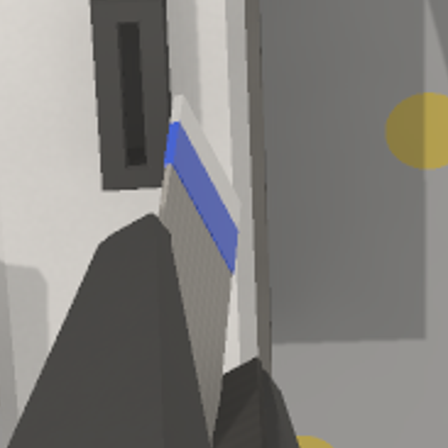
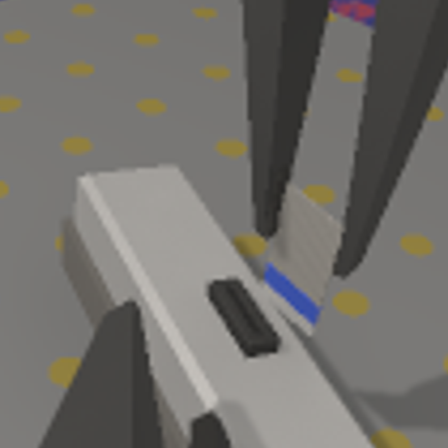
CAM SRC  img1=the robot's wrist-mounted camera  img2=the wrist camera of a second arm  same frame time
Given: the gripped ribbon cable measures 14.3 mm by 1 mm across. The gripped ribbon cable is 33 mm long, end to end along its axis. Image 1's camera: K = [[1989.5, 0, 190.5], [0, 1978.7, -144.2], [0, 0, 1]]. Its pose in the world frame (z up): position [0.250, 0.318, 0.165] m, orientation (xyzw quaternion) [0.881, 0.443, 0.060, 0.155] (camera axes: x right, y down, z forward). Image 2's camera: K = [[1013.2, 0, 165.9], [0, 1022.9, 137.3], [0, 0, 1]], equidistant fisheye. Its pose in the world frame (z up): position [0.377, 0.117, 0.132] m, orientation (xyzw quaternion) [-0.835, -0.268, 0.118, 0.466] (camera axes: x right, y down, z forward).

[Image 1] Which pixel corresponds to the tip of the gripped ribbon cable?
[208, 150]
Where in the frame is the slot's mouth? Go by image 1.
[133, 96]
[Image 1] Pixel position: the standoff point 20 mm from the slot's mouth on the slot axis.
[138, 197]
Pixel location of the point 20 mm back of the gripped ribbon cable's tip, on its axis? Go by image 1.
[190, 297]
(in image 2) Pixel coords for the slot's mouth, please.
[244, 308]
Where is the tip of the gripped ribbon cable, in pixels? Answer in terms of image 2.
[286, 313]
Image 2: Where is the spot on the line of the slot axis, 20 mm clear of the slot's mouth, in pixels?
[261, 230]
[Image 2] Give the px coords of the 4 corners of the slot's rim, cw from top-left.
[225, 286], [232, 285], [264, 332], [256, 333]
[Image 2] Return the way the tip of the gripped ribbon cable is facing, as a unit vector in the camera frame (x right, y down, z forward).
[-0.07, 0.70, 0.71]
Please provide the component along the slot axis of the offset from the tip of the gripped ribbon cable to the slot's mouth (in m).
0.0019 m
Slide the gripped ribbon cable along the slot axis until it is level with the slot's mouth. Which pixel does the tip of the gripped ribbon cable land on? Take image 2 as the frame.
[284, 320]
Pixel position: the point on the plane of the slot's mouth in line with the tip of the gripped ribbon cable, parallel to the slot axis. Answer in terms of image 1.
[206, 141]
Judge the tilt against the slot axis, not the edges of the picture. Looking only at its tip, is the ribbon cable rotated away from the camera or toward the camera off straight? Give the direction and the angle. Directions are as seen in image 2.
Away from the camera, 15°
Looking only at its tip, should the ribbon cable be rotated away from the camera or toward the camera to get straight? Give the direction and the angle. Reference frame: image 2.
Toward the camera, 15°
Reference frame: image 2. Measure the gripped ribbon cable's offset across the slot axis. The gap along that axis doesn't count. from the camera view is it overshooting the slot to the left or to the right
to the right
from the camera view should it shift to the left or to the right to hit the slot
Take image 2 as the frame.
to the left
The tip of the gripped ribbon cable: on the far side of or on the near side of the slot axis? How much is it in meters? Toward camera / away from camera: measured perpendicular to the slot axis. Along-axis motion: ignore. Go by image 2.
Near side, 0.0004 m
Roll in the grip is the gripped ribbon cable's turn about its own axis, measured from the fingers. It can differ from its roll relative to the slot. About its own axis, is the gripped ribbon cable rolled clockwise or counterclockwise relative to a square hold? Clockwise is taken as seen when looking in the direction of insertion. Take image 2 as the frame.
Clockwise
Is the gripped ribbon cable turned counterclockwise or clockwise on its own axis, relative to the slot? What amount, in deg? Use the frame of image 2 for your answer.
Counterclockwise, 20°
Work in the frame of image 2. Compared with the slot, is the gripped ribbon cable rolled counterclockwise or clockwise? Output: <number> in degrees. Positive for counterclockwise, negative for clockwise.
+20
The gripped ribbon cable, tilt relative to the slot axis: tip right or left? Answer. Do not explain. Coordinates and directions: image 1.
Right
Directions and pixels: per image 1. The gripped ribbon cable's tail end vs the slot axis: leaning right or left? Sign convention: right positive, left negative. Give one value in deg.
-9
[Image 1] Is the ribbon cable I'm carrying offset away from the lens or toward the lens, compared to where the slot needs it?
It's offset away from the lens.
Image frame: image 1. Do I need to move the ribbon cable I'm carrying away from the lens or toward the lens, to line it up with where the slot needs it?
I need to move it toward the lens.
